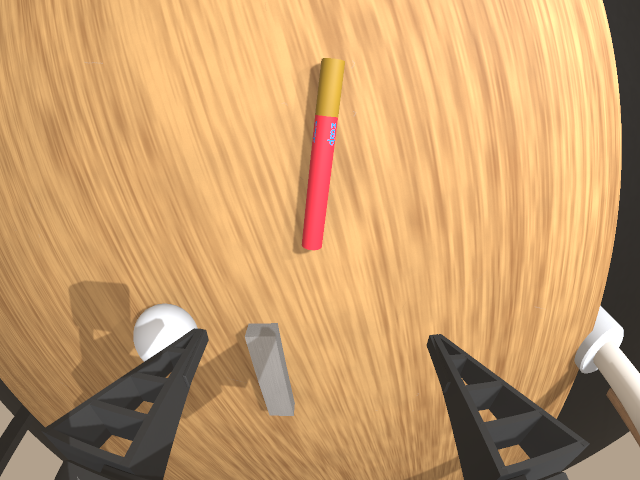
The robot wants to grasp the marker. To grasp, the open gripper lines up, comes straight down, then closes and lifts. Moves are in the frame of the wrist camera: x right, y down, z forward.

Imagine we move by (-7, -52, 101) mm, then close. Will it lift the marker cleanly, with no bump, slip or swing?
No.
